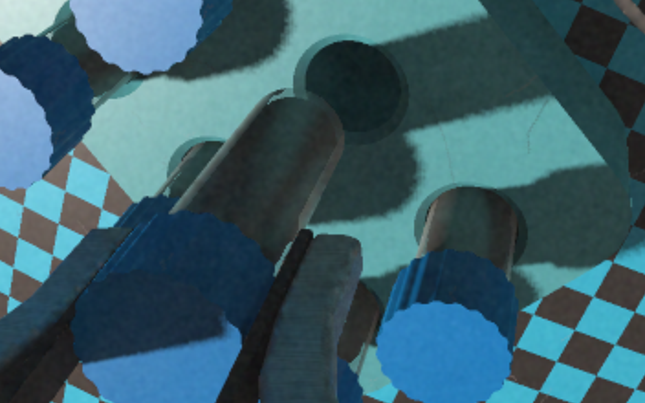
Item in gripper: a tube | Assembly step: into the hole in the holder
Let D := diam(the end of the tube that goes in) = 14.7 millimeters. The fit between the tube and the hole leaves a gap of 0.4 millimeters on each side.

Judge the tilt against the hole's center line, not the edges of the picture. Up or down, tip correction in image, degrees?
Up 4.1°
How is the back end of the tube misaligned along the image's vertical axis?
Tilted up
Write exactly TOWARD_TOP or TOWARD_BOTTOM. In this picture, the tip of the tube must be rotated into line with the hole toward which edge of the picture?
TOWARD_TOP
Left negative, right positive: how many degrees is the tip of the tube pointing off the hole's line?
-2.7°
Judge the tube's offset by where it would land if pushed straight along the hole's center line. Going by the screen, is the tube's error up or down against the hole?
The error is down on the screen.
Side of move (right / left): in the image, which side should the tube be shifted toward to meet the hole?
Right
